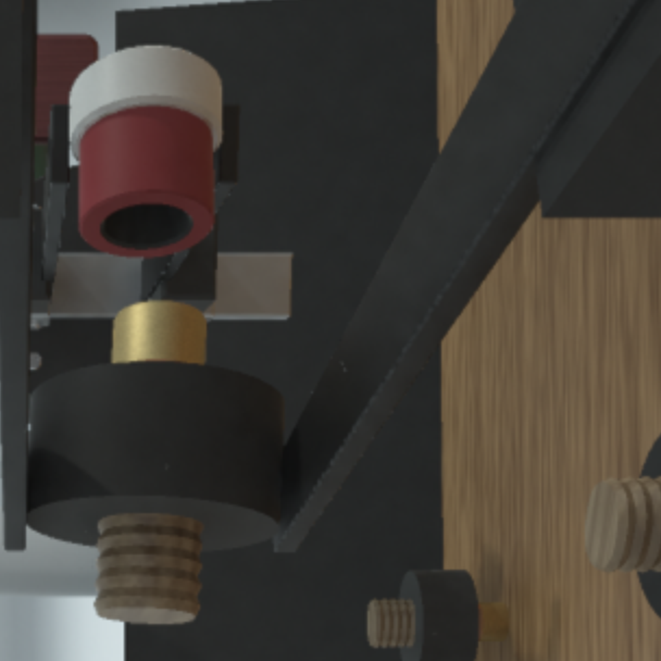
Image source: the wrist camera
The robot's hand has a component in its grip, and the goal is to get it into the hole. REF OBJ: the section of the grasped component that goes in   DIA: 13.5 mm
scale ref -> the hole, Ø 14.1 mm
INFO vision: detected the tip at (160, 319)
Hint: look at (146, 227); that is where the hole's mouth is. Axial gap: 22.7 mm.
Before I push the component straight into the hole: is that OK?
Not yet. Tilt the component's back end 3° right, pivoting on its tip. Shift the component 2 mm left and 15 mm away from the camera. Then slide it straight in.
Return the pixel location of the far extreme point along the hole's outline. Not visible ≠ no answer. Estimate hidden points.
(146, 247)
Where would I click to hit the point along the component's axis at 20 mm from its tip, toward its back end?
(153, 451)
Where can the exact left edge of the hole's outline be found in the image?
(103, 229)
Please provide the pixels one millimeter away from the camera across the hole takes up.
3.0
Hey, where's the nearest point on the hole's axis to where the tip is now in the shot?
(147, 359)
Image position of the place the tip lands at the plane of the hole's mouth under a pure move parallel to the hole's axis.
(158, 175)
